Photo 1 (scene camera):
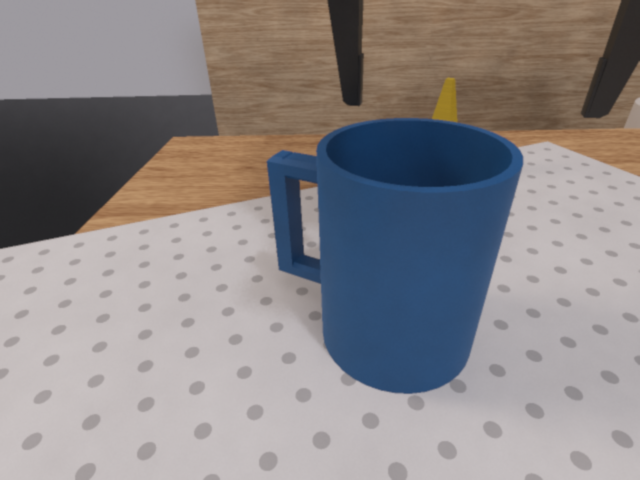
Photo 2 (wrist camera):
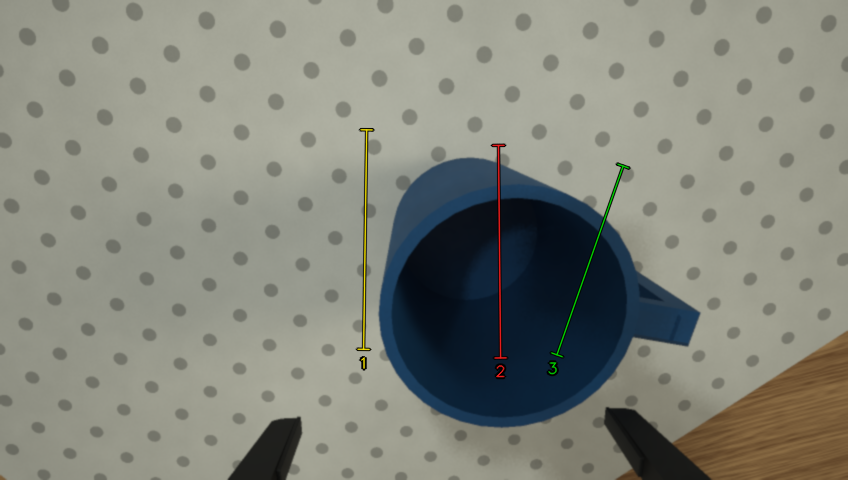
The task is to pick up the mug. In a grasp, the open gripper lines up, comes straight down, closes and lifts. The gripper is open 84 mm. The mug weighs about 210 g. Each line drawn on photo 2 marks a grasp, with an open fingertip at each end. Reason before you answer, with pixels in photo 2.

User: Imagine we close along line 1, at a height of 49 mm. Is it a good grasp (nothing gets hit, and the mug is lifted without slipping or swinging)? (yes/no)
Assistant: Open fingertips: (363, 349) and (366, 129)
Way in: clear.
Between the pads: nothing. They close 6 mm to the side of it.
Answer: no
